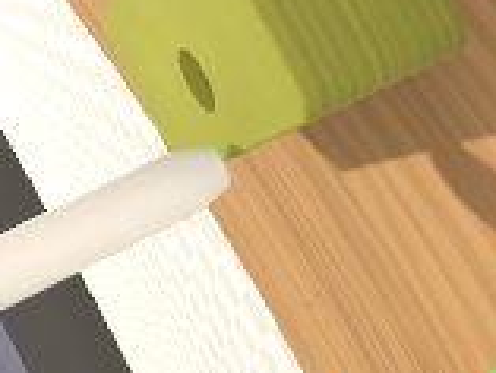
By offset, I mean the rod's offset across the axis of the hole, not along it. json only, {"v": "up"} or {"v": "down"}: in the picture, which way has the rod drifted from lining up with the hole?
{"v": "down"}
